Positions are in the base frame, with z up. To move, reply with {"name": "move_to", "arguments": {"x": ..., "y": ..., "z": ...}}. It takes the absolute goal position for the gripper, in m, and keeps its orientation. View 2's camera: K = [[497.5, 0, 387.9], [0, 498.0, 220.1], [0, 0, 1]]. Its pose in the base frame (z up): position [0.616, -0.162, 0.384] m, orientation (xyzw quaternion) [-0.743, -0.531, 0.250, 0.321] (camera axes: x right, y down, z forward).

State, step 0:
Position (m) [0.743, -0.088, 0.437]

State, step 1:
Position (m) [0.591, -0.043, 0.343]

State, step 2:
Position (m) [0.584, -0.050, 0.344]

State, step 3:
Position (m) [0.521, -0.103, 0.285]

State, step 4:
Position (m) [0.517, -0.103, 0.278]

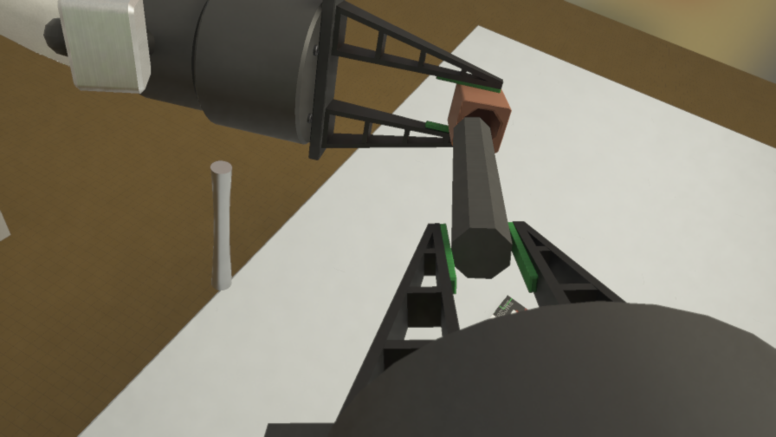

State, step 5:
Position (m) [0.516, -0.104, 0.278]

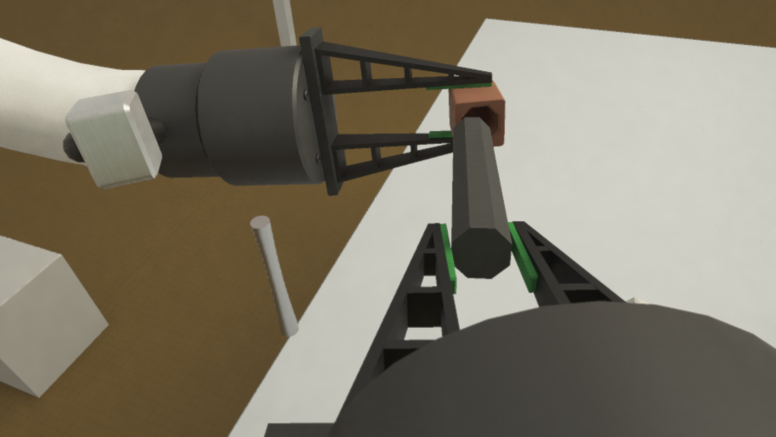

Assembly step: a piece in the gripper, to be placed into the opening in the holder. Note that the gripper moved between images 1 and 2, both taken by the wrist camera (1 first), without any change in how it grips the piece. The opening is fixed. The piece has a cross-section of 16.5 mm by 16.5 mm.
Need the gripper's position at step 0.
[0.743, -0.088, 0.437]
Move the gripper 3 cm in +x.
{"name": "move_to", "arguments": {"x": 0.546, "y": -0.104, "z": 0.278}}
